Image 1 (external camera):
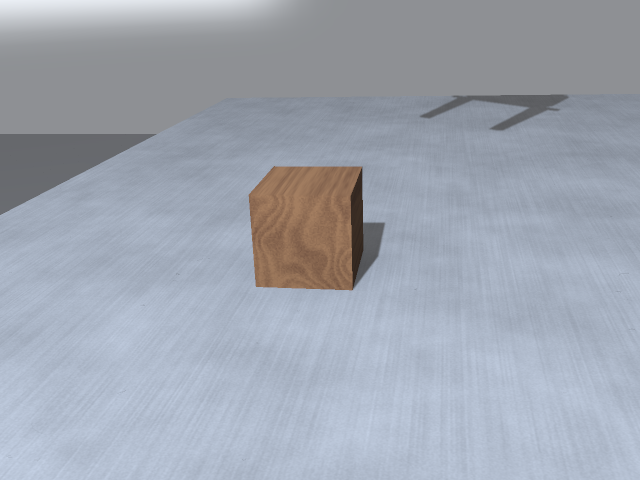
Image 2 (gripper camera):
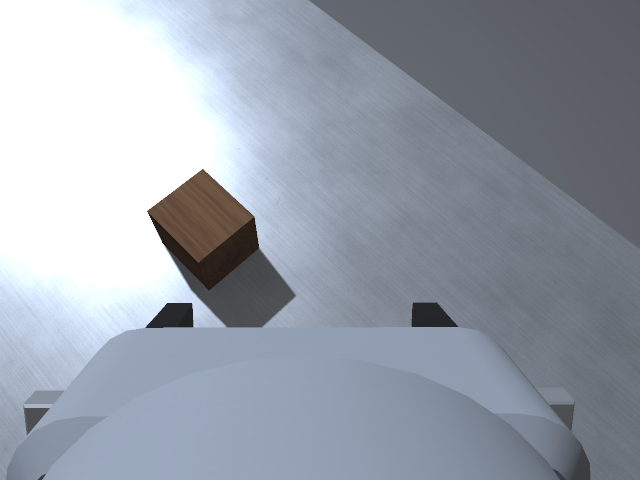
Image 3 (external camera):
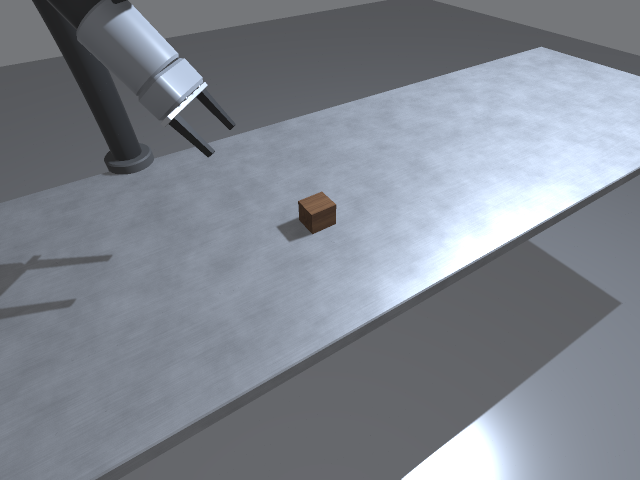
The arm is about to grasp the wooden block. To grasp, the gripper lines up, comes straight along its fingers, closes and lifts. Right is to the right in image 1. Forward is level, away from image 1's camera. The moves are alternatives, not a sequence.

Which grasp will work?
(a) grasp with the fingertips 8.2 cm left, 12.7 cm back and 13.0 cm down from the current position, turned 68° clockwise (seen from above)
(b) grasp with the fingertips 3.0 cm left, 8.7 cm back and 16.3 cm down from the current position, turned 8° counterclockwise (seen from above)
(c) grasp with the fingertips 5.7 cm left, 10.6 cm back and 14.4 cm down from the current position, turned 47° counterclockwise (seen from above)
(c)
